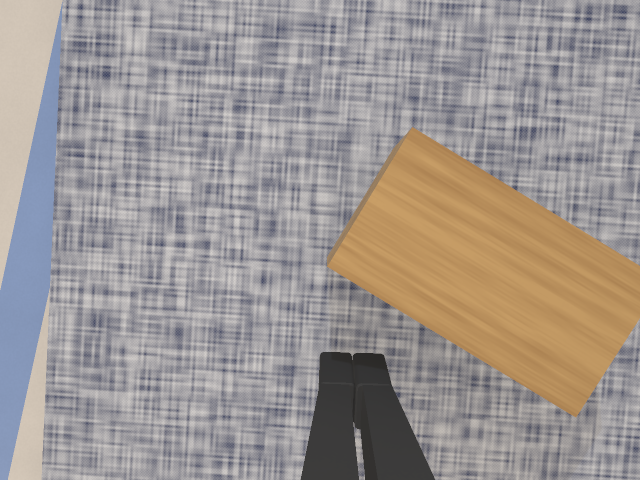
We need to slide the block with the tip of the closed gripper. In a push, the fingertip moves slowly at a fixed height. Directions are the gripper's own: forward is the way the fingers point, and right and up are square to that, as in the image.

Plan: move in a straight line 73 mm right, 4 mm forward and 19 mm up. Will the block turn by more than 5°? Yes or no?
Yes
